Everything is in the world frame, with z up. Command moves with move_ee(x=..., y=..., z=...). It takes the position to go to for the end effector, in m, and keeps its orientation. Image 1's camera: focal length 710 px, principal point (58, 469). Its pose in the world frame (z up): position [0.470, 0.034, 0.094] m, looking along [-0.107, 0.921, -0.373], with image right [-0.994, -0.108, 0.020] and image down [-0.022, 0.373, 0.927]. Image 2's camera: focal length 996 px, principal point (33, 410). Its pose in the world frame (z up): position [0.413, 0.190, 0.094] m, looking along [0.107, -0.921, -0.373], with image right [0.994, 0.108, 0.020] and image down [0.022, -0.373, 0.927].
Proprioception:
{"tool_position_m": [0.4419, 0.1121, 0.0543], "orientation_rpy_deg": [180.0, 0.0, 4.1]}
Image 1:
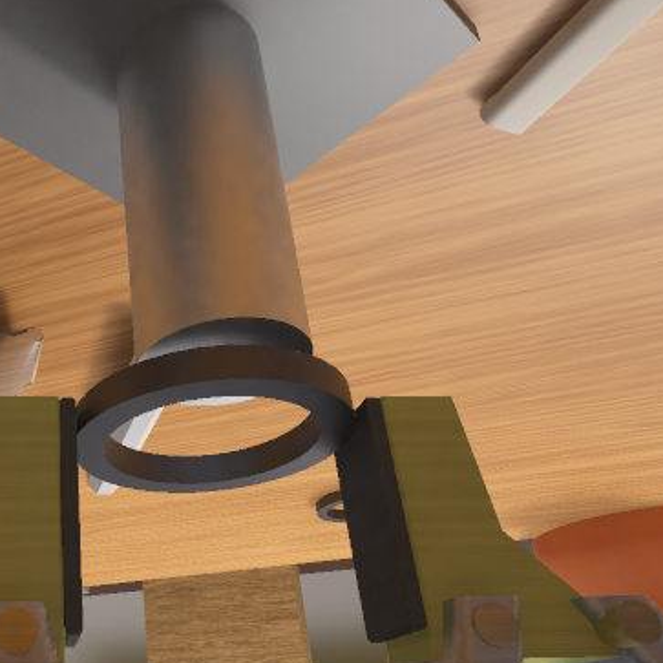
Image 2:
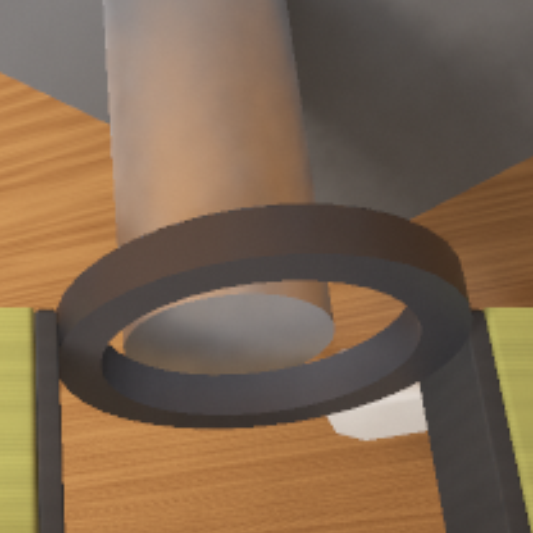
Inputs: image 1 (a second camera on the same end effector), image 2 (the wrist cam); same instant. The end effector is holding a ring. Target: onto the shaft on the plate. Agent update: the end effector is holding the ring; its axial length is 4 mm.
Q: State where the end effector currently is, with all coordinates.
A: [0.4419, 0.1121, 0.0543]
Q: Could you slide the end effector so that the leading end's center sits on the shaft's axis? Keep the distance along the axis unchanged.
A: move_ee(x=0.4427, y=0.1025, z=0.0543)
